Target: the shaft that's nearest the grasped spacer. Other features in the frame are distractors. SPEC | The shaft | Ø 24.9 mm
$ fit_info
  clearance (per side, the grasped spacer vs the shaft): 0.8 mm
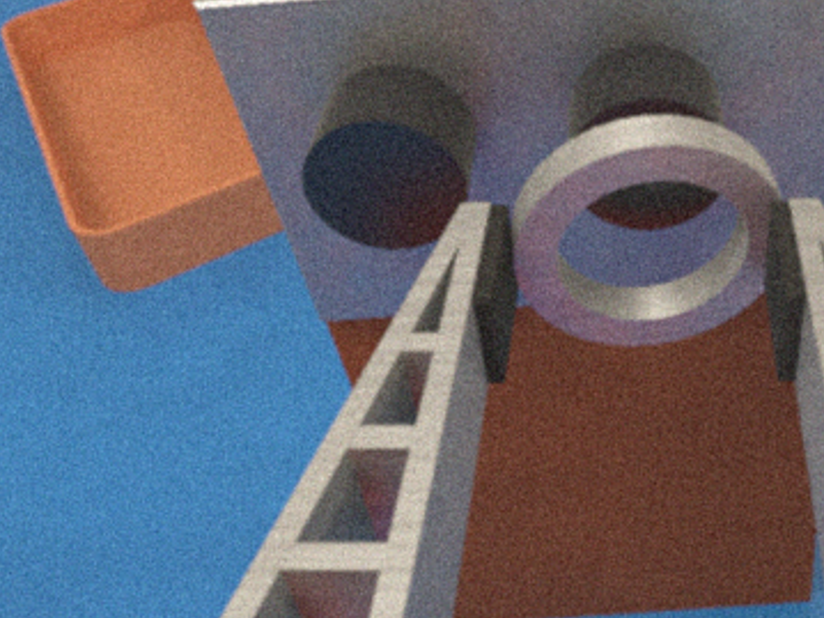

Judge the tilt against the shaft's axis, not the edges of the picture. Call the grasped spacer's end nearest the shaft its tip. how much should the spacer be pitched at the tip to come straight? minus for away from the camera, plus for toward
-3°

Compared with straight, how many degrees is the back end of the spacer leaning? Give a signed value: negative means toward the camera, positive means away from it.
+3°

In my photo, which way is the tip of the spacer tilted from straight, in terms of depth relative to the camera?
Toward the camera

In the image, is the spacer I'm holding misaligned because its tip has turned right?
No

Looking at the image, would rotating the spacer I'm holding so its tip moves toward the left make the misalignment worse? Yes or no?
Yes

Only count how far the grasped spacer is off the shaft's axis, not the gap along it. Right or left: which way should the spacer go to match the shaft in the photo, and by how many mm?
Right, 0.9 mm

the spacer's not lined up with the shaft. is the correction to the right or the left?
to the right

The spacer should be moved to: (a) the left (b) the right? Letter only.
b
